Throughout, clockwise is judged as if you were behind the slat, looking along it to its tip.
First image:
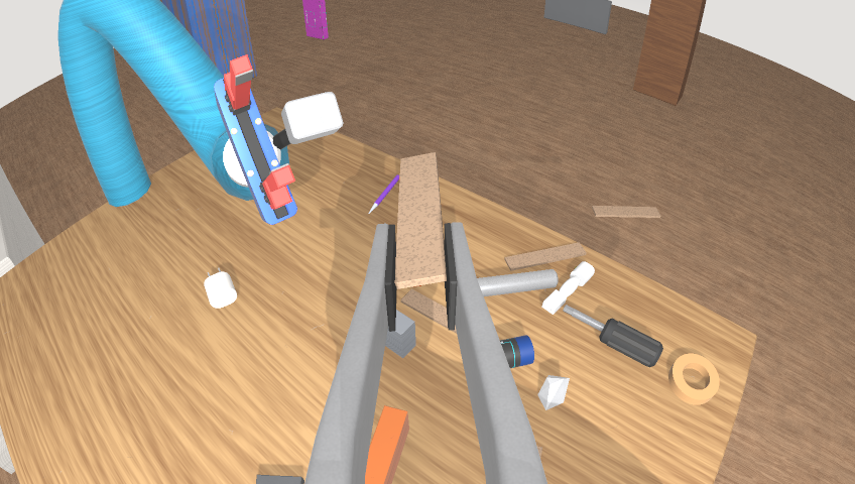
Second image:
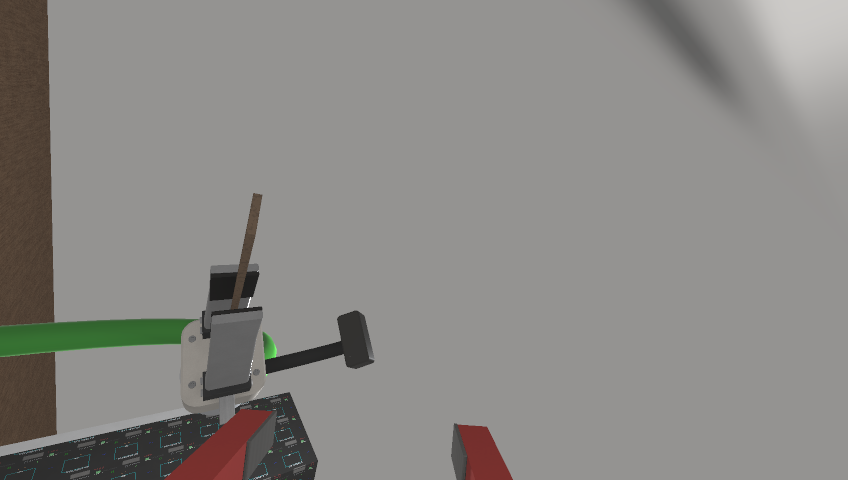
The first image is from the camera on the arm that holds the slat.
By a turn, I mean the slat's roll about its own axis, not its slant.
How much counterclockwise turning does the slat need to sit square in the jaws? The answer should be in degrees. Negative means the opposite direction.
-11
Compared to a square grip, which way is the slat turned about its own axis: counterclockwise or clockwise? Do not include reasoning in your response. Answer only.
counterclockwise
